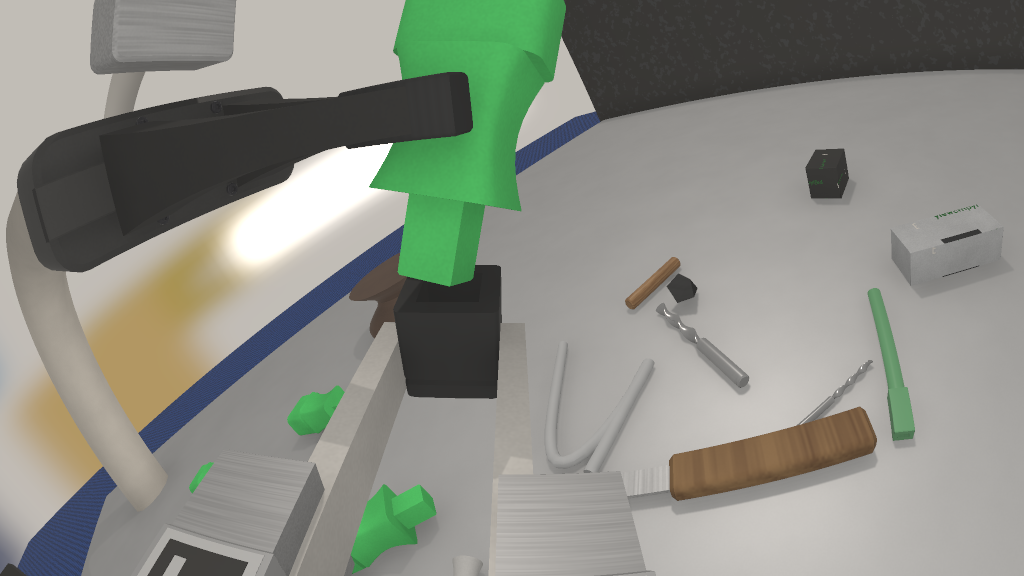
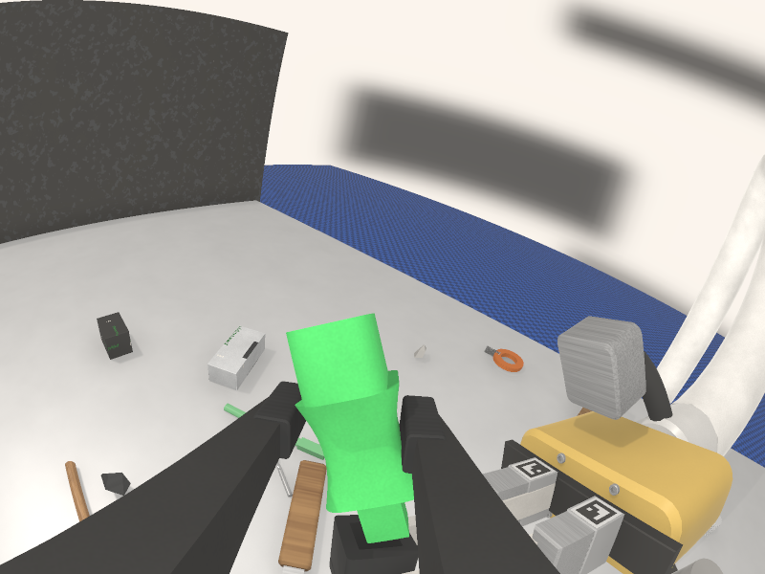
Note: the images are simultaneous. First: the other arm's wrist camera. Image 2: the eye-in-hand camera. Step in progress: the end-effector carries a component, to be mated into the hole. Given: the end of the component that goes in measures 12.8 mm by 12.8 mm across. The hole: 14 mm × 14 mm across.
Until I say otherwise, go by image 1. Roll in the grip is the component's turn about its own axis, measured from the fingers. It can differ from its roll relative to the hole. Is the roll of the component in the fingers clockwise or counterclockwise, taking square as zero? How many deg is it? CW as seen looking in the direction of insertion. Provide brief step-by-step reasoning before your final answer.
Across its leading end, its midline runs from [412, 272] to [460, 283]
Square in the fingers, that would run from [412, 272] to [461, 283]
So it's rolled about 2° clockwise
=> clockwise, 2°

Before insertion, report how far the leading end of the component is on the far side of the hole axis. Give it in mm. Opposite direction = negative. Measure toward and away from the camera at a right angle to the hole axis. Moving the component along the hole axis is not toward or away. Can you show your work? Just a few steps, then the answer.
Image 1: leading end at [436, 277], hole at [450, 286]
Image 2: leading end at [388, 529], hole at [375, 534]
Let g be the gap along the axis, d the offset away from image 1's camera, and s the offset to the right in image 1
s ≈ -3.1 mm
In image 1 it looks 2.3 mm out along the axis: 0.88 g + 0.47 d + 0.01 s = 2.3
In image 2 it looks 3.9 mm across the axis (right is positive): -0.85 d - 0.52 s = 3.9
Solving: g = 4.1 mm, d = -2.7 mm
=> -2.7

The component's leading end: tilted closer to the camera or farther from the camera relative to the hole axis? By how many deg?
closer, 17°

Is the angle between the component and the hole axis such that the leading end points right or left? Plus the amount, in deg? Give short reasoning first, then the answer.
Leading end at [436, 277]
50 mm back along its center line: [474, 58]
If it were straight, that would be at [422, 42]
The difference has a component of 54.7 px right
At about 4.87 px/mm, that's 54.7 / 4.87 = 11.2 mm
Its tail end leans asin(11.2 / 50) = 13° that way, so its leading end points left
=> left, 13°

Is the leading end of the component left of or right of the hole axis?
left

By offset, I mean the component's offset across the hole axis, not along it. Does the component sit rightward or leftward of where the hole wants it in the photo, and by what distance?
Leftward, 3.1 mm

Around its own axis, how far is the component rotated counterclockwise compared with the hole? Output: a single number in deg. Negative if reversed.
-18
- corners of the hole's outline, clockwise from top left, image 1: [426, 273], [482, 273], [478, 302], [415, 301]
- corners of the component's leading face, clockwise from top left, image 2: [370, 522], [407, 516], [408, 536], [368, 543]
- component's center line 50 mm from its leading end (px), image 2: [349, 382]
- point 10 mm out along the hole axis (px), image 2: [379, 511]
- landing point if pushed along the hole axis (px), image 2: [387, 538]
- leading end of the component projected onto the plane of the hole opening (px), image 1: [437, 293]
